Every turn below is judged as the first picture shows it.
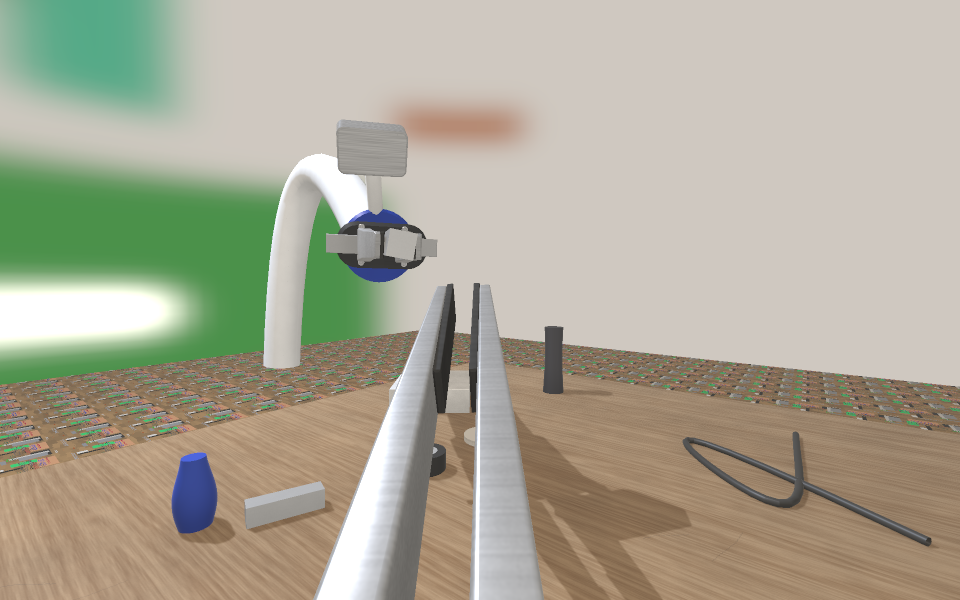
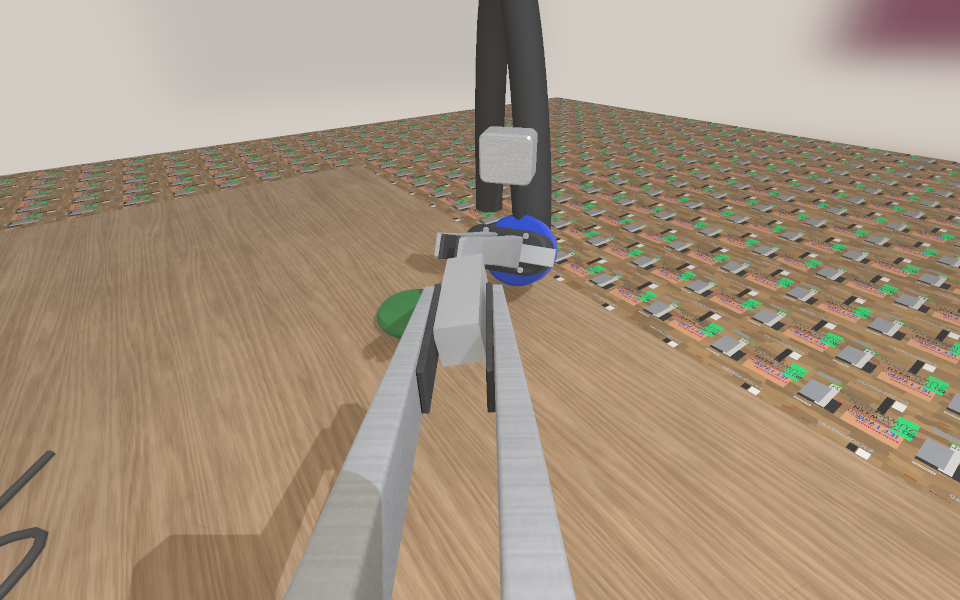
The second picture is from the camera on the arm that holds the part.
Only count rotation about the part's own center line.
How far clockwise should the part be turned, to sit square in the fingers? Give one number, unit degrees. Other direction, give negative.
-9
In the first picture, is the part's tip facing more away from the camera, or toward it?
toward
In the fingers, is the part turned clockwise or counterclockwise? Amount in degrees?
9 degrees clockwise
